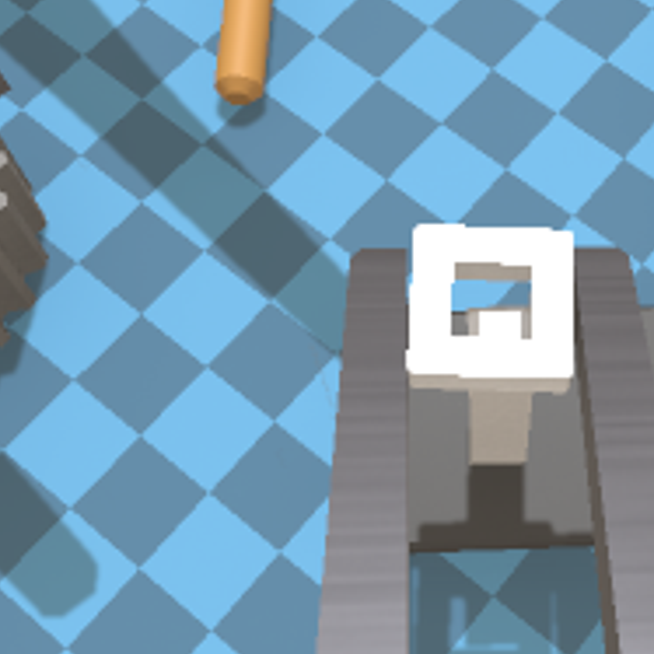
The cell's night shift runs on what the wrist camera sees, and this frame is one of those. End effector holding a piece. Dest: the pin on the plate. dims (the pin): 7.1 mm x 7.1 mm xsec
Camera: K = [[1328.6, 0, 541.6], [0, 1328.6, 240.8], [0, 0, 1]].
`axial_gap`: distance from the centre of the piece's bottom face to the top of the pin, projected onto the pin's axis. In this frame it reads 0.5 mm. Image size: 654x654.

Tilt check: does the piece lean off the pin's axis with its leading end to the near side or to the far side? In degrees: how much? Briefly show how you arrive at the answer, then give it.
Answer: Leading end at (490, 317)
10 mm back along its center line: (495, 277)
If it were straight, that would be at (491, 277)
The difference has a component of 0.2 px to the far side
At about 8.98 px/mm, that's 0.2 / 8.98 = 0.0 mm
Its back end leans asin(0.0 / 10) = 0° that way
So: 0 degrees
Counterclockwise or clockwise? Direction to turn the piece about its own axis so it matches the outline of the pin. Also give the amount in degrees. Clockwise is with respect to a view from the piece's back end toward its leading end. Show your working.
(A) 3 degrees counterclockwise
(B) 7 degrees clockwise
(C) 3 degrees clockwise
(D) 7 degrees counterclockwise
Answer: Across its leading end, its midline runs from (411, 314) to (569, 319)
Matched to the pin, that would run from (411, 318) to (569, 315)
So it's rolled about 3° clockwise
So: A
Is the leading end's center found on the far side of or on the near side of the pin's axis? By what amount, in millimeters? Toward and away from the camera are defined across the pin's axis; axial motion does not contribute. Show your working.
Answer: Leading end at (490, 317), pin at (501, 331)
Gap along the axis ≈ 0.5 mm
Pushed straight on, it lands at (490, 318)
Its miss has a component of 12.7 px to the far side
Scale that way ≈ 8.56 px/mm
Offset = 12.7 / 8.56 = 1.5 mm
So: 1.5 mm to the far side
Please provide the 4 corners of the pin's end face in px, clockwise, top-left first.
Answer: (480, 313), (520, 312), (522, 350), (481, 351)
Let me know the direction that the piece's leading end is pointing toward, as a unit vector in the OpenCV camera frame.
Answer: [-0.08, 0.45, 0.89]
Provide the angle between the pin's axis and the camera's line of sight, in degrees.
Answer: 23
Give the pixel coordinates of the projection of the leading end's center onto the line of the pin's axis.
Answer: (501, 330)
